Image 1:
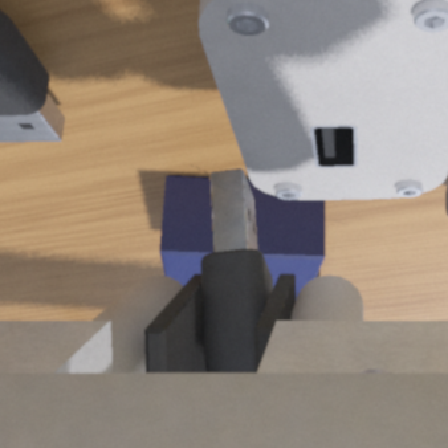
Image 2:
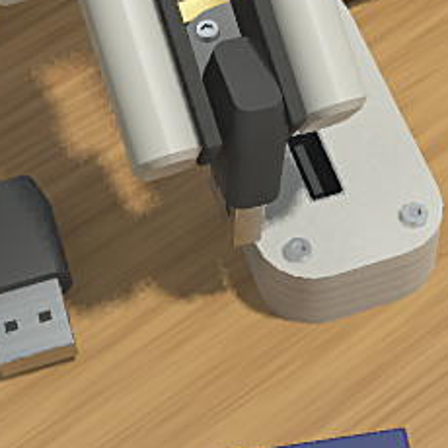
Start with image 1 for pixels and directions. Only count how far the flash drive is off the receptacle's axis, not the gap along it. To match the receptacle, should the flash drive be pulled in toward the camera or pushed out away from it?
Pulled in
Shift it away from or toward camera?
Toward
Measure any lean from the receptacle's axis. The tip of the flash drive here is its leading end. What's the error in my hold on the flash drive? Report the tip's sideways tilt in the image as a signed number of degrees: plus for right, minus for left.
-6°
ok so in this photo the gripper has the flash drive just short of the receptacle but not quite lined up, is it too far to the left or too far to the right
too far to the left
